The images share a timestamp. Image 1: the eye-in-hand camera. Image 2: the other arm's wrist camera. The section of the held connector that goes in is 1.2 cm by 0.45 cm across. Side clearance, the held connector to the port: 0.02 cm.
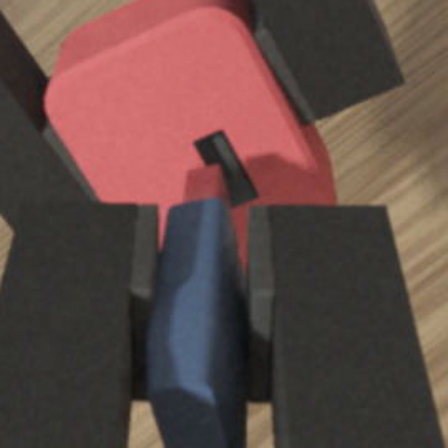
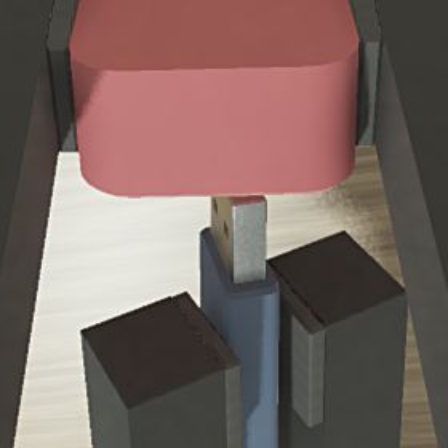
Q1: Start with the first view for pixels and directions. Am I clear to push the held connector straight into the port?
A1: No. Twist the held connector 13.2° counterclockwise, as seen from its tail end. Shift the held connector 1.7 mm right and 1.1 mm away from the camera. Then guide it straight in.
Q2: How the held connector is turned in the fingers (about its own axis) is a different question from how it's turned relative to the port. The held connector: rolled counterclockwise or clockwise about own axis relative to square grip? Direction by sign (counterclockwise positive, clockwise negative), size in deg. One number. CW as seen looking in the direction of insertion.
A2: 14.1
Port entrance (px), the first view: (226, 169)
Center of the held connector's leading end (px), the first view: (213, 205)
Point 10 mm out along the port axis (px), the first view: (226, 206)
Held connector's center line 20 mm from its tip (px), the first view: (206, 290)
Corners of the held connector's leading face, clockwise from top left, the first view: (186, 169), (219, 163), (240, 241), (207, 247)
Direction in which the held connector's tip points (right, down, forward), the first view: [0.07, -0.50, 0.87]
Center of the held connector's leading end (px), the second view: (237, 177)
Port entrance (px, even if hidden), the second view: (243, 90)
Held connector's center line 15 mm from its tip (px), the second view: (237, 274)
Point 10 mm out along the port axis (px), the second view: (244, 158)
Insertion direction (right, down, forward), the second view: [-0.03, -0.92, -0.40]
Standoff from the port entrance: 11.6 mm
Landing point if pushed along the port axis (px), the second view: (235, 98)
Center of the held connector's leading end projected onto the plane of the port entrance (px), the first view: (214, 163)
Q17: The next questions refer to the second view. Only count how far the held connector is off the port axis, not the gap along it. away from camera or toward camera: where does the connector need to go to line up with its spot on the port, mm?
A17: away from camera, 1.8 mm
